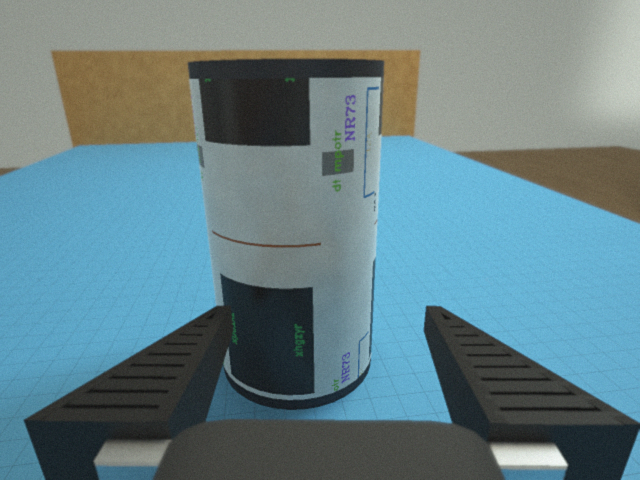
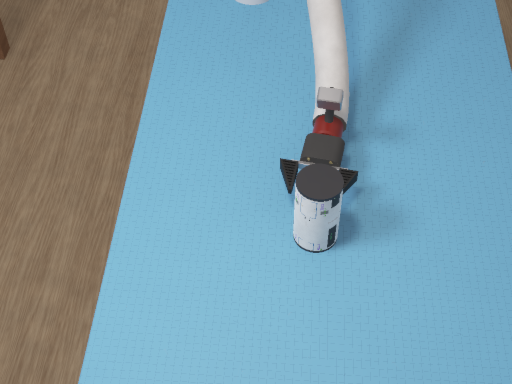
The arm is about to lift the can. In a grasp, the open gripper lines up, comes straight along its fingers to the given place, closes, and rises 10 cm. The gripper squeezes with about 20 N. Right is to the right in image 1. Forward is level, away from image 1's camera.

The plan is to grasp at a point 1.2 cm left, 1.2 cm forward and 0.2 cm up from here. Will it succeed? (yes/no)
no
